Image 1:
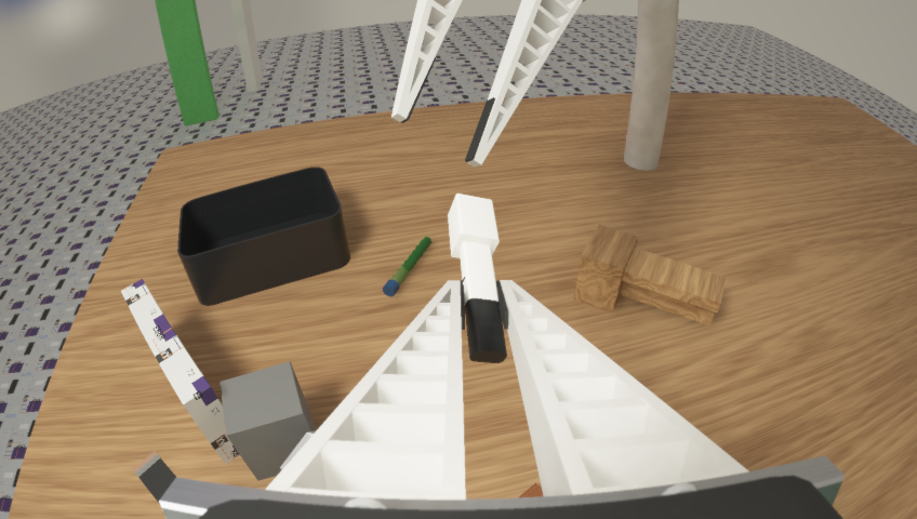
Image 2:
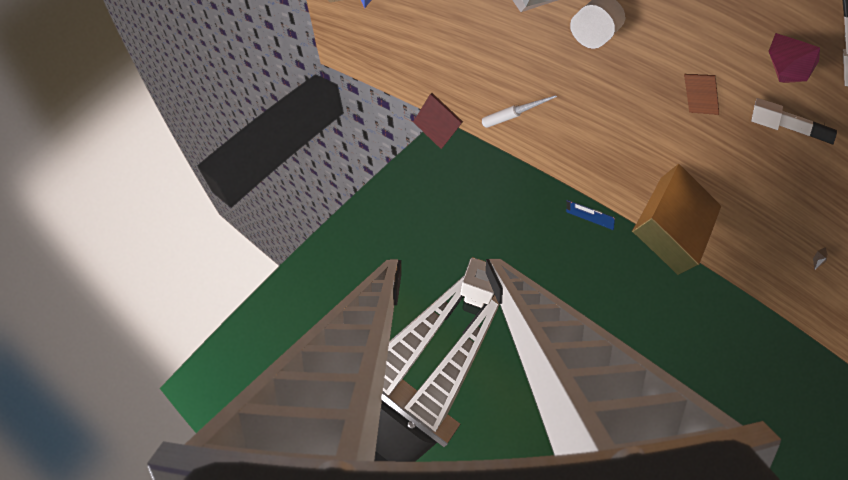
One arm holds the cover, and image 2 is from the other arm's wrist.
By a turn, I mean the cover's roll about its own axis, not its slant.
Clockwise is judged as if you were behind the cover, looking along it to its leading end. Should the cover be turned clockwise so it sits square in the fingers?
no
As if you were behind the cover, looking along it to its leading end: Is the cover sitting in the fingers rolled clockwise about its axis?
yes
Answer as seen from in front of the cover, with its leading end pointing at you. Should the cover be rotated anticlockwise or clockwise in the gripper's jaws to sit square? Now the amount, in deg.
17 degrees clockwise
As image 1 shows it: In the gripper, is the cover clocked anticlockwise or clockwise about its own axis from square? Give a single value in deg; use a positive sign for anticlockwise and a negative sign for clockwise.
-17
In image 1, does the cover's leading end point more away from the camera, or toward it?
away
